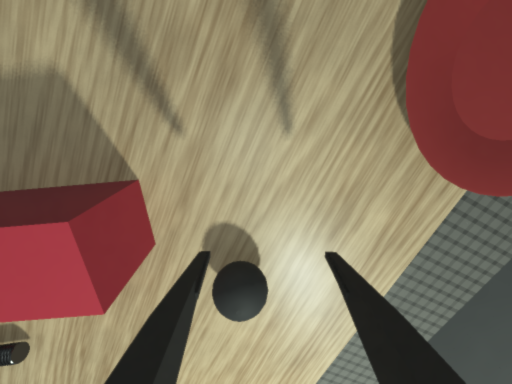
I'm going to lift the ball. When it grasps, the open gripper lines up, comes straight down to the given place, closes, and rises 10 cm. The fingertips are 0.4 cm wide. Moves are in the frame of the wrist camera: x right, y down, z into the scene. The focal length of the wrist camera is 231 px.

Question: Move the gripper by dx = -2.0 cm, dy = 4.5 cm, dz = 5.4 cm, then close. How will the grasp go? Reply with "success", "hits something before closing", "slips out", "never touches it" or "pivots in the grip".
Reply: success
